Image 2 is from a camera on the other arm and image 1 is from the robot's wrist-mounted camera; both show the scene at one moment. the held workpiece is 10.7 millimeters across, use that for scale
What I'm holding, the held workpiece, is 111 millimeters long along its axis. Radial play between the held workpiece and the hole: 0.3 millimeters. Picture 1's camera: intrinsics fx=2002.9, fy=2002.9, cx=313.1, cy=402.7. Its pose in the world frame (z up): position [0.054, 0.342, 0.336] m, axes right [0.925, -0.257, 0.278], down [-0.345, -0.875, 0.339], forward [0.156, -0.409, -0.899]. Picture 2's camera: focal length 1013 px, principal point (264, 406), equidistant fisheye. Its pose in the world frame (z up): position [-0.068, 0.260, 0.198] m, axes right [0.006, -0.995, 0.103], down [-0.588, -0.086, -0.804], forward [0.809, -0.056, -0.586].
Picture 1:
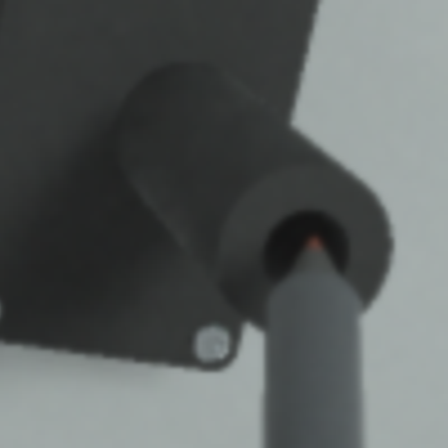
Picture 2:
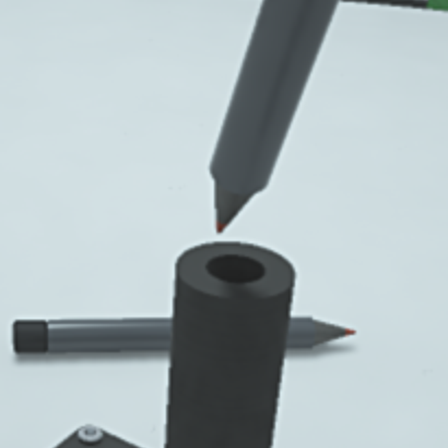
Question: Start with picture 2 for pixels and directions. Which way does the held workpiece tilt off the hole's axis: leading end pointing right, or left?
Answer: Left
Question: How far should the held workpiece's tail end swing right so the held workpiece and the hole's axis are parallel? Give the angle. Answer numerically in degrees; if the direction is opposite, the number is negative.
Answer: -9.9
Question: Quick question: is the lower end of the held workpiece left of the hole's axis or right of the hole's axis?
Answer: Left
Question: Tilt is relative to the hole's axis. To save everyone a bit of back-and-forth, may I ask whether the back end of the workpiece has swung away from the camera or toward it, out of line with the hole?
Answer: Toward
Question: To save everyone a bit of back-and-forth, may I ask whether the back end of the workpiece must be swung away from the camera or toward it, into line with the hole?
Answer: Away
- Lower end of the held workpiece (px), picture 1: (313, 242)
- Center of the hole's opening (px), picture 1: (306, 253)
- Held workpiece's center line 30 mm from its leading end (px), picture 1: (313, 386)
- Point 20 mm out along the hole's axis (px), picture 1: (354, 301)
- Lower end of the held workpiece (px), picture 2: (218, 232)
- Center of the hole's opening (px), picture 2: (235, 268)
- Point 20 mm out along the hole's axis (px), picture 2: (246, 170)
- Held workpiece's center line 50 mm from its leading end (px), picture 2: (297, 10)
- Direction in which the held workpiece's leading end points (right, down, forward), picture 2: [-0.26, 0.54, 0.80]
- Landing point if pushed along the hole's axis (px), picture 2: (215, 267)
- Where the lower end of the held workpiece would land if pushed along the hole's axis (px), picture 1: (296, 226)
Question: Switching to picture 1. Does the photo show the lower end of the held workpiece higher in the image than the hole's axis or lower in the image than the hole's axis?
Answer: Higher
